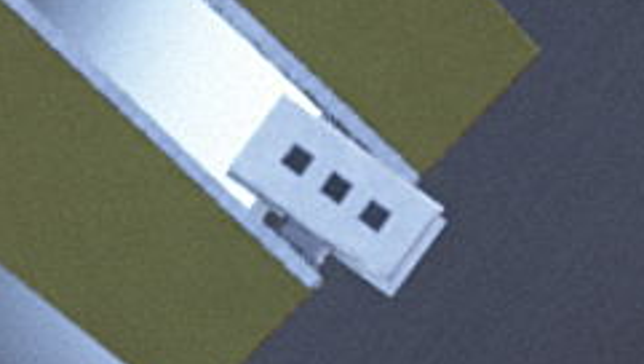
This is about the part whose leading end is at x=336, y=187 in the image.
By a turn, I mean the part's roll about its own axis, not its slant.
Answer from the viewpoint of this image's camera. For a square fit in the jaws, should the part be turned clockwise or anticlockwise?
clockwise
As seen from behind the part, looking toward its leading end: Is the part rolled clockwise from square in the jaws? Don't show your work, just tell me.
yes
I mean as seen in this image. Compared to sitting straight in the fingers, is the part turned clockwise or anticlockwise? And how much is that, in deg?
7.4° anticlockwise
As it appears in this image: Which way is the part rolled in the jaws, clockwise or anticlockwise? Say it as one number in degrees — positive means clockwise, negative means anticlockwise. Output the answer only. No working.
-7.4
